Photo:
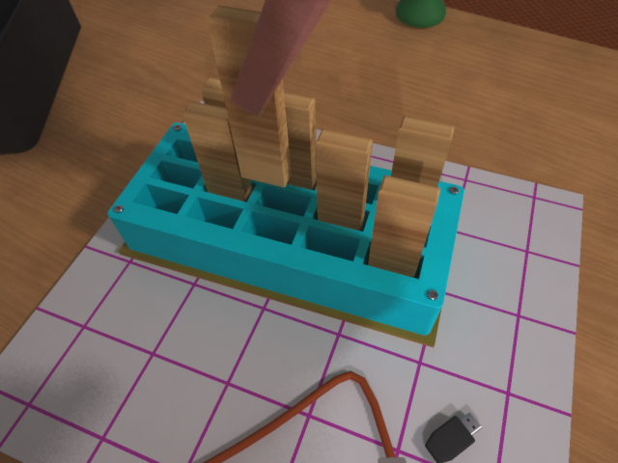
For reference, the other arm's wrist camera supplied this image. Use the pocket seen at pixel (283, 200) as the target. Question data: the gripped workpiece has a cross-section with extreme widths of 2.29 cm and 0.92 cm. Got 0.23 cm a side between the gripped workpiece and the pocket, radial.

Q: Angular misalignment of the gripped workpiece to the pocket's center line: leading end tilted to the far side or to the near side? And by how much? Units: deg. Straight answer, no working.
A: 0°

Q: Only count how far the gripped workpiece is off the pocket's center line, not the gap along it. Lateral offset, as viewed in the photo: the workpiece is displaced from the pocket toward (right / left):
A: Left

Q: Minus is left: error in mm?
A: -7.0 mm

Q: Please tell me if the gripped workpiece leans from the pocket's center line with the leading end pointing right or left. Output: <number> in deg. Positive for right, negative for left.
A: 0
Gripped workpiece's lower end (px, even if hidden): (266, 176)
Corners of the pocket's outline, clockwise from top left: (264, 185), (311, 197), (303, 216), (254, 204)
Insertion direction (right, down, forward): [0.02, 0.58, 0.81]
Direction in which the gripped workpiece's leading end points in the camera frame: [0.02, 0.58, 0.81]
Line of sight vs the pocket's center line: 39°
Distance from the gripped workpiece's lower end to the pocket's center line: 7.0 mm
